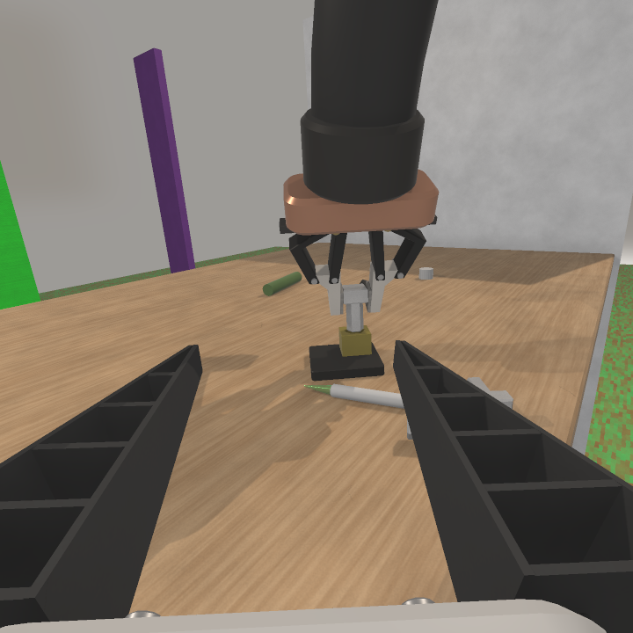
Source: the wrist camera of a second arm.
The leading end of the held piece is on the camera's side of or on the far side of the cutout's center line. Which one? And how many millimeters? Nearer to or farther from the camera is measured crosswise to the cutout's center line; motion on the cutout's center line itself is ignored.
Unclear from this view: probably between 8 mm to the camera's side and 3 mm to the far side. I'd look again from closer, or from another side.
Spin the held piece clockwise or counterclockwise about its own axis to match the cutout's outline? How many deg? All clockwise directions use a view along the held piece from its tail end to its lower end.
Unclear from this view: probably between 19° clockwise and 9° counterclockwise. I'd look again from closer, or from another side.
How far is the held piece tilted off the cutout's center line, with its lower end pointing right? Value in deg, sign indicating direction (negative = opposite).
1
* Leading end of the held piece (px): (355, 329)
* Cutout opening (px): (354, 330)
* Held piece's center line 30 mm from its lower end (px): (353, 295)
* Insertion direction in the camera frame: [0.05, 0.95, 0.31]
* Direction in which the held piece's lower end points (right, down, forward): [0.06, 0.95, 0.30]
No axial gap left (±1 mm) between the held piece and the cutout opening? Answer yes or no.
Yes
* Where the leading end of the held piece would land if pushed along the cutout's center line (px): (355, 330)
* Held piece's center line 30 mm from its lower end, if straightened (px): (354, 295)
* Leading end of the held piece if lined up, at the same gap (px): (354, 329)
